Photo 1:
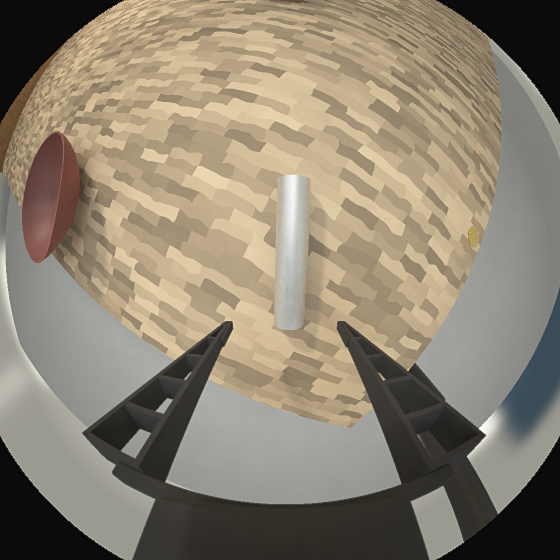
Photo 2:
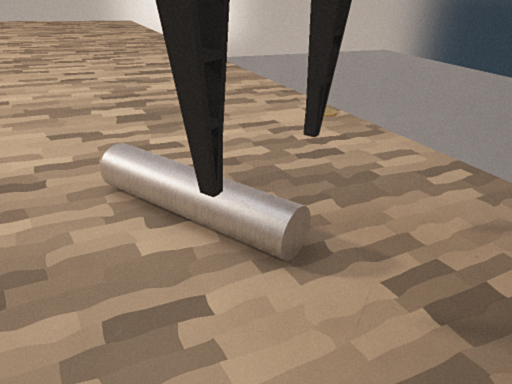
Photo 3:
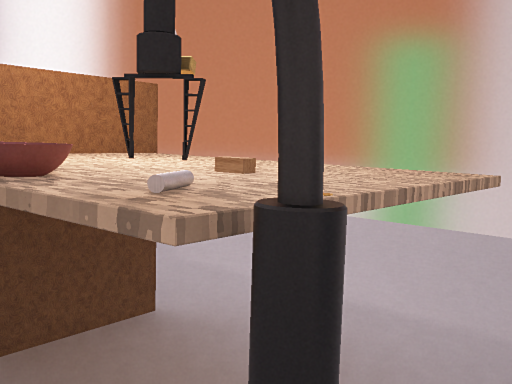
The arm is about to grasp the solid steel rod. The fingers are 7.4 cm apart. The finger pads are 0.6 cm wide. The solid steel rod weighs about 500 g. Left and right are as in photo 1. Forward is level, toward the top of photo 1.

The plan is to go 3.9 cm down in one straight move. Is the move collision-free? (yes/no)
yes
